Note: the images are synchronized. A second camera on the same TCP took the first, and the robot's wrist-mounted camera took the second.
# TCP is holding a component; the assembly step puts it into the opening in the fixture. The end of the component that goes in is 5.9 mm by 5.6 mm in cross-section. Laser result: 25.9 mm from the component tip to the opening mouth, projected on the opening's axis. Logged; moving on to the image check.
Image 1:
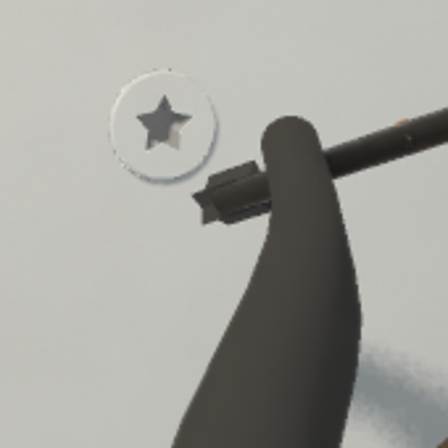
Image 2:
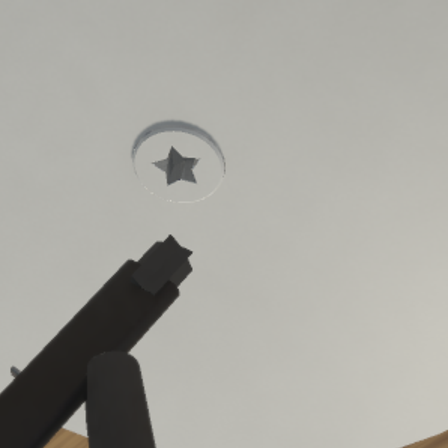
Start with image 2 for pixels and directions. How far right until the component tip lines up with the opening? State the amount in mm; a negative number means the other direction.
-3.3
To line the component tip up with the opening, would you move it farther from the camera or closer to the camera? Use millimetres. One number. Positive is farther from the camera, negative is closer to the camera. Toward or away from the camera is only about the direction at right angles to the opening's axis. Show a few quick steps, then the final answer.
Image 2: tip at (177, 251), opening at (177, 167)
Image 1: tip at (211, 203), opening at (164, 126)
Let g be the gap along the axis, d the offset away from image 2's camera, and s the offset to the right in image 2
s ≈ 3.3 mm
In image 2 it looks 10.3 mm out along the axis: 0.6 g + 0.8 d - 0.01 s = 10.3
In image 1 it looks 7.1 mm across the axis (down is positive): -0.92 d + 0.38 s = 7.1
Solving: g = 25.7 mm, d = -6.4 mm
=> +6.4
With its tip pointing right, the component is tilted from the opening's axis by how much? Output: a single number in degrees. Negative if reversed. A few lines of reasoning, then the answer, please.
Tip at (177, 251)
30 mm back along its center line: (25, 416)
If it were straight, that would be at (125, 431)
The difference has a component of 102.9 px left
At about 9.19 px/mm, that's 102.9 / 9.19 = 11.2 mm
Its rear end leans asin(11.2 / 30) = 22° that way, so its tip points right
=> +22
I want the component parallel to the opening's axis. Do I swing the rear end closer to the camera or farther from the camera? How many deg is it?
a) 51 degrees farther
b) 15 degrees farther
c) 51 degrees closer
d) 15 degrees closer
d
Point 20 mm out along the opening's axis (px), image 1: (214, 137)
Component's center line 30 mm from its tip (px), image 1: (396, 141)
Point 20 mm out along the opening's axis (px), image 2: (151, 250)
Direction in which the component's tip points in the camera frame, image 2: [0.66, -0.60, 0.44]
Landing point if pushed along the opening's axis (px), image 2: (208, 140)
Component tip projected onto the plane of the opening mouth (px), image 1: (147, 180)
